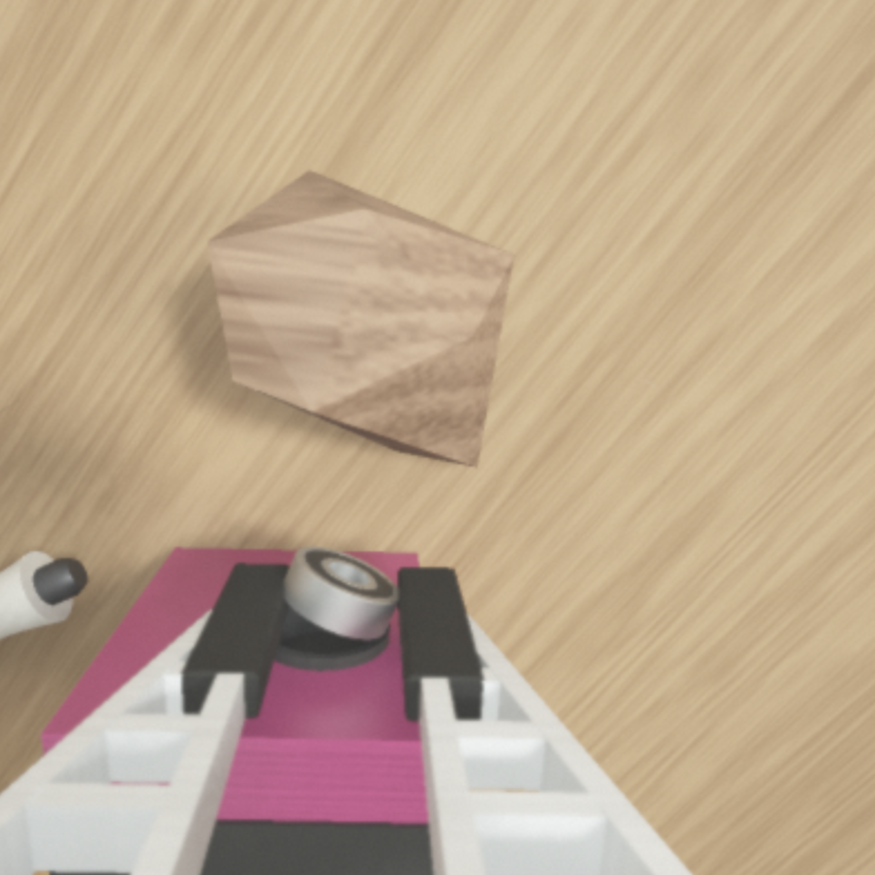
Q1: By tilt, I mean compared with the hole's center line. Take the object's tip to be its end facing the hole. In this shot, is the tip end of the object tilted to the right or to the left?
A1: It's tilted to the left.

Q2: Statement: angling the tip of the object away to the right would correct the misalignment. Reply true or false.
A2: true

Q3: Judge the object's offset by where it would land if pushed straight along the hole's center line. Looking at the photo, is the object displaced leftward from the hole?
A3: No

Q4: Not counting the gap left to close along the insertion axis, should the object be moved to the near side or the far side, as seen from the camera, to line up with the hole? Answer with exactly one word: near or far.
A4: far

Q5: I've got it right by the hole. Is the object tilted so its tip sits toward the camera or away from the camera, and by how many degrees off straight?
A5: Tip toward the camera, 3°
